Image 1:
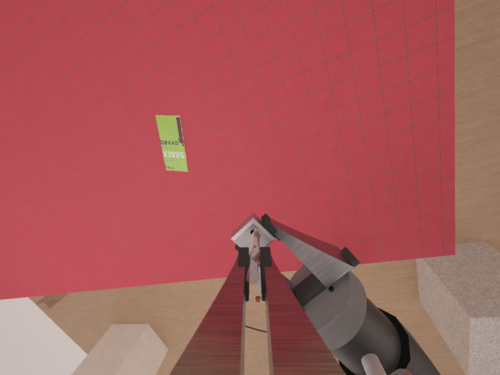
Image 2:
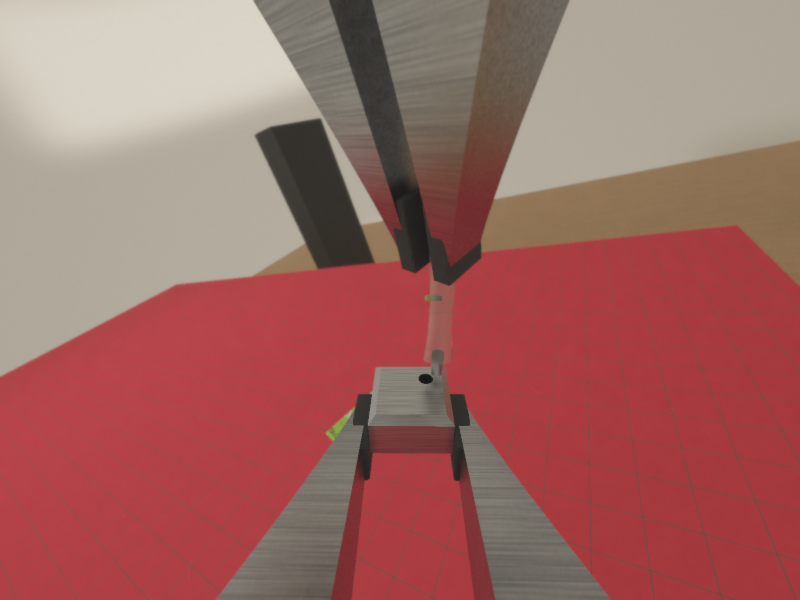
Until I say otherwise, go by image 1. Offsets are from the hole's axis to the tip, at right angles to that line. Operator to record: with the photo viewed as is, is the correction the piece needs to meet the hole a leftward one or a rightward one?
Leftward
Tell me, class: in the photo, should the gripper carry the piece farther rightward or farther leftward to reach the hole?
It should carry it farther leftward.
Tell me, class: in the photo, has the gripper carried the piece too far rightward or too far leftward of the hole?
It has carried it too far rightward.
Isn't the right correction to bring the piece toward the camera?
No
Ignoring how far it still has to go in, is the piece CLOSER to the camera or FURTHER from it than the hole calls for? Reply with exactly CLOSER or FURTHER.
CLOSER
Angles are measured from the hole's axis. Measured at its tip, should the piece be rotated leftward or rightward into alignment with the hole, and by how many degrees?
Leftward, 2.8°
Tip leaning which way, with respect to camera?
Away from the camera.
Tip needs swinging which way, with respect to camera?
Toward the camera.
